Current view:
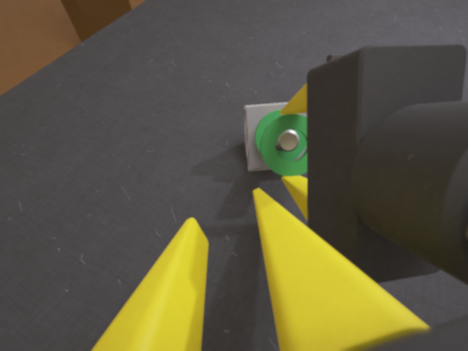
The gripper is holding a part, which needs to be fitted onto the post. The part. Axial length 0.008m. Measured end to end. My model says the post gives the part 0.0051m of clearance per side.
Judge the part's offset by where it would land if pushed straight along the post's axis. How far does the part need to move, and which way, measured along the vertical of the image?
3.2 mm toward the top

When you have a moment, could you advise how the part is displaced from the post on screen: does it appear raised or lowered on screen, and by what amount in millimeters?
Lowered, 3.2 mm
